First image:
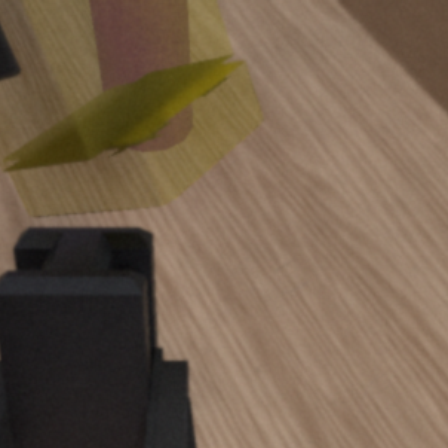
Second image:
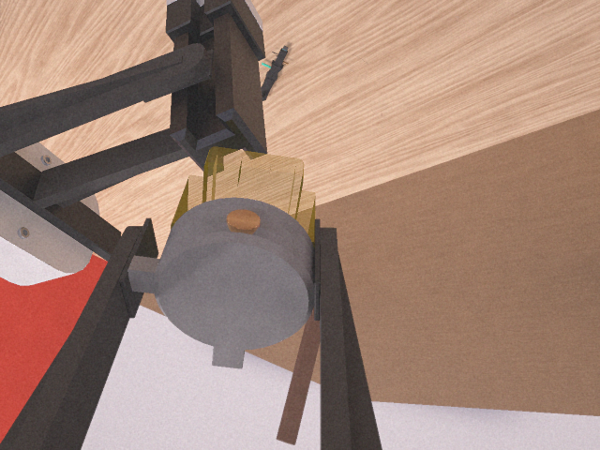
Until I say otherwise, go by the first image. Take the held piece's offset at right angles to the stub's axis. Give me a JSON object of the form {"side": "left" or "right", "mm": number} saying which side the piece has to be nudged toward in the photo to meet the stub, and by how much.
{"side": "left", "mm": 12.0}

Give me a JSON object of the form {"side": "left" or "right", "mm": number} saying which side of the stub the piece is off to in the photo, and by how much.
{"side": "right", "mm": 12.0}

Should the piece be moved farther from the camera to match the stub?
No

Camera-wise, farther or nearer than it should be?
Farther

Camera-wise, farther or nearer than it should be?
Farther

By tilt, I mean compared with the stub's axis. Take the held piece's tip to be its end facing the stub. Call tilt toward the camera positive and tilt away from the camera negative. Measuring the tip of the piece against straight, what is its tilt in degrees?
+3°

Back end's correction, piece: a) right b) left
a

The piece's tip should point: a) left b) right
a
